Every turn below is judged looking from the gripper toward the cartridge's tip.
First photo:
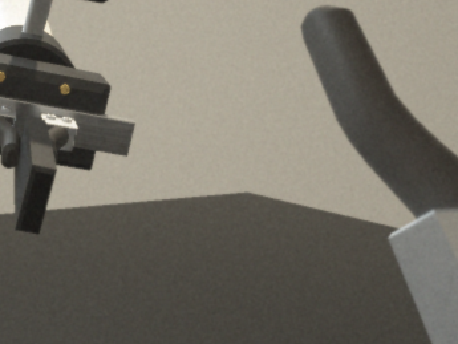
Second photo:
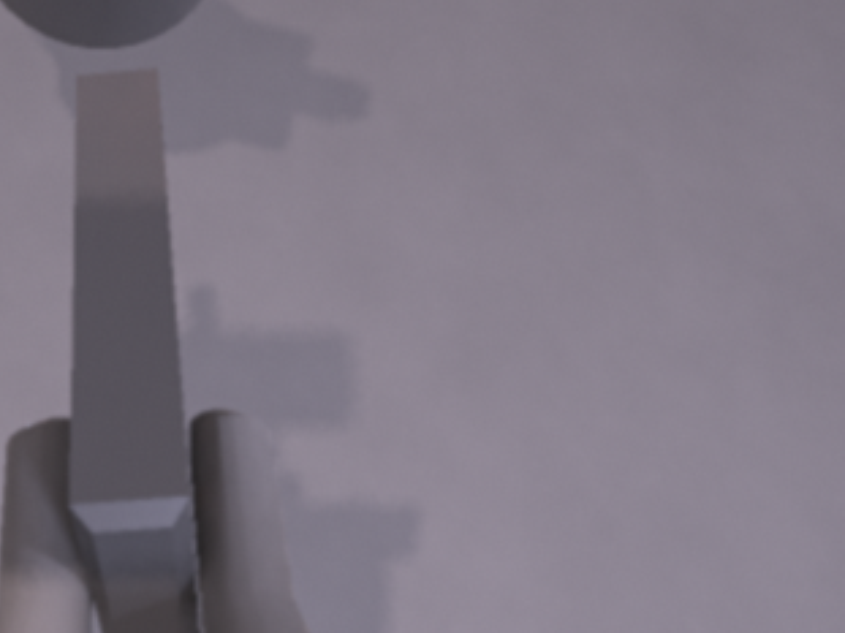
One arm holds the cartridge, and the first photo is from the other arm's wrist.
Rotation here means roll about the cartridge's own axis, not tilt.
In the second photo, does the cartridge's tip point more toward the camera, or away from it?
Away
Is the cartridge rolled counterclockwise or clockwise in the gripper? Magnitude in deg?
2° counterclockwise
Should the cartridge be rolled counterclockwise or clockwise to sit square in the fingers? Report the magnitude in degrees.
2° clockwise
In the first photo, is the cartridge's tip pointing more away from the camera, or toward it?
Toward
